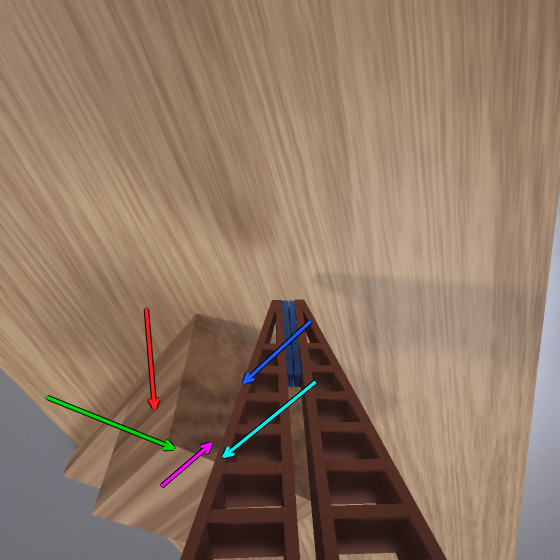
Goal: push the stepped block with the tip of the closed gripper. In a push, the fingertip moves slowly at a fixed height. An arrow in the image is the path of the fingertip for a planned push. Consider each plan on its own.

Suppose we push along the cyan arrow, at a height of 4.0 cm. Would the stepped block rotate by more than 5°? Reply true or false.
false

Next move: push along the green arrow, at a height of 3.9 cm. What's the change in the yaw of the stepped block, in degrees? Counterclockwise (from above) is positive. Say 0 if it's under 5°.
-13
